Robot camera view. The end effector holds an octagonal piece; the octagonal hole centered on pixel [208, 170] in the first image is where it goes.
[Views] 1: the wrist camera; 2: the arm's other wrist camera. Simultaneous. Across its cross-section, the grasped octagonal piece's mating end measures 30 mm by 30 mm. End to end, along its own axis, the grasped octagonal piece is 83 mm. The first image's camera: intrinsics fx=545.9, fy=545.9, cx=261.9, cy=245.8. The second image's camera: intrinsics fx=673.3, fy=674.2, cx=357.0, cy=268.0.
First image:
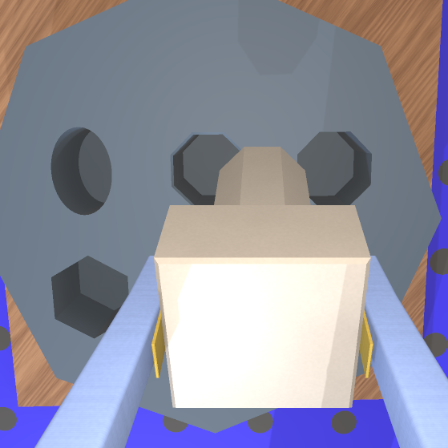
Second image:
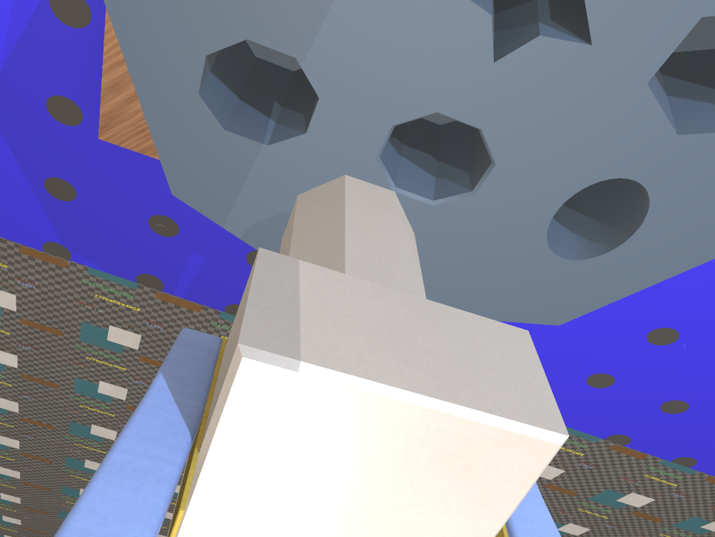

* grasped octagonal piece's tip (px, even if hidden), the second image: (348, 234)
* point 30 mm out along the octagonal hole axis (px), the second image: (428, 235)
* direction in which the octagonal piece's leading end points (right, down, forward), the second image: [-0.02, -0.52, 0.86]

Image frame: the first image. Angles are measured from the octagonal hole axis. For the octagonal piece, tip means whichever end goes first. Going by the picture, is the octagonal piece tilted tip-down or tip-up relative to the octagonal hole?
tip-up

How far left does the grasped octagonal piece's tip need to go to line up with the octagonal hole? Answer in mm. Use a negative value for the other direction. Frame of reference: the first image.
+21.7

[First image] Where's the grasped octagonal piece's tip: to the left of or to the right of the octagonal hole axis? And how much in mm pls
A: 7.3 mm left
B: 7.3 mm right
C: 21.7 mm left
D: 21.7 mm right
D

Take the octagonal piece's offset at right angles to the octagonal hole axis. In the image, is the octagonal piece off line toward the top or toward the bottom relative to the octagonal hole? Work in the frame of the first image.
Toward the bottom

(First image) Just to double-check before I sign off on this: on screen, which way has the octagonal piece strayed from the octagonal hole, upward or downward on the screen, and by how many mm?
Downward, 2.2 mm
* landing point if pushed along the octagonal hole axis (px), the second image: (369, 130)
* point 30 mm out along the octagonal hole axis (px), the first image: (203, 176)
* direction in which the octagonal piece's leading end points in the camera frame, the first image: [0.00, -0.53, 0.85]
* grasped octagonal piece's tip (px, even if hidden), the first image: (262, 185)
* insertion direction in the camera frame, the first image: [-0.03, -0.21, 0.98]
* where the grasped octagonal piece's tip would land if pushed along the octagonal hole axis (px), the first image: (259, 175)
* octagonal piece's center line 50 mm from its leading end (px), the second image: (349, 364)
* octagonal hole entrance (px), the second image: (434, 161)

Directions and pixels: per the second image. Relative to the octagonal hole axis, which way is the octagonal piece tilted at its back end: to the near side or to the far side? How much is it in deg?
near side, 19°

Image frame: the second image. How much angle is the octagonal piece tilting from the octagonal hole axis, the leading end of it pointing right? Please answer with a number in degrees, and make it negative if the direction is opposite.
-7

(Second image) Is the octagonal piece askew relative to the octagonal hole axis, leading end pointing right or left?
left

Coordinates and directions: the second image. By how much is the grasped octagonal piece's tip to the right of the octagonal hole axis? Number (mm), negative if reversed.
-20.2

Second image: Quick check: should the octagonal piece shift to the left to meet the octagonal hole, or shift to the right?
It should shift to the right.
